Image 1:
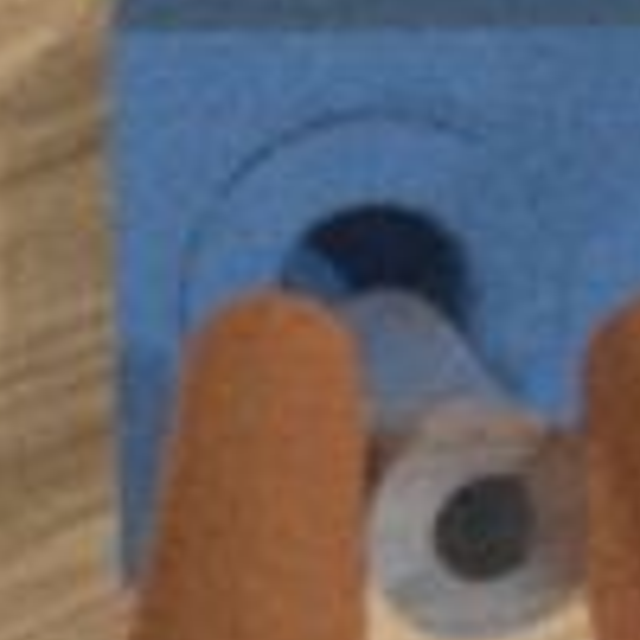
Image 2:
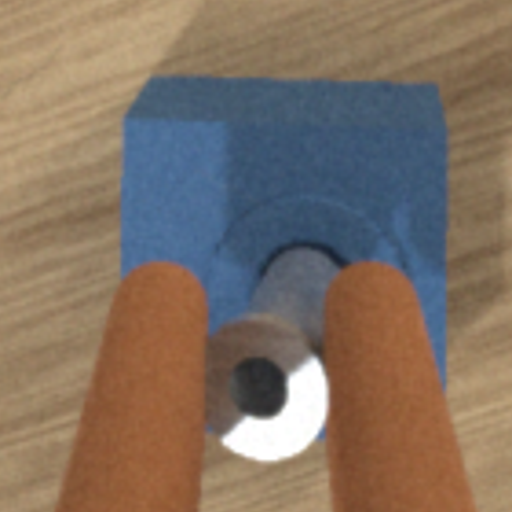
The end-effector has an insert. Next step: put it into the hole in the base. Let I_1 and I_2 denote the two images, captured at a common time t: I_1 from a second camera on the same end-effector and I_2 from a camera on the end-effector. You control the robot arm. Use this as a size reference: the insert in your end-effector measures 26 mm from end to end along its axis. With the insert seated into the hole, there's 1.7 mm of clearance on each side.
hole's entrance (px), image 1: (375, 301)
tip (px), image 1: (380, 364)
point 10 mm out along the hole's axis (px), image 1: (389, 350)
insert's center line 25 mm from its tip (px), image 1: (482, 518)
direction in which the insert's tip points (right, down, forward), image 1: [-0.24, -0.20, 0.95]
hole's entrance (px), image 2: (306, 299)
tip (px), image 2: (305, 291)
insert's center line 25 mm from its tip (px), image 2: (262, 383)
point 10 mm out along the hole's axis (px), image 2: (303, 334)
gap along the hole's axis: 5 mm
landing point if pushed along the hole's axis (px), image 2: (307, 276)
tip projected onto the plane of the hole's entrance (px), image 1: (374, 341)
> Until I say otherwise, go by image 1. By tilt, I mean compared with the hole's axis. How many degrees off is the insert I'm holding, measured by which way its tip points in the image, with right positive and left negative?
-9°
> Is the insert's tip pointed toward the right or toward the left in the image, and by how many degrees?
Toward the left, 9°
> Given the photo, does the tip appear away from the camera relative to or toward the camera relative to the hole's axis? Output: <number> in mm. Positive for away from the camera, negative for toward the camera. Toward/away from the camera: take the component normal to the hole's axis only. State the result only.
3
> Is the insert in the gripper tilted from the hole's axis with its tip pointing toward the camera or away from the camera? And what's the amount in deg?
toward, 3°
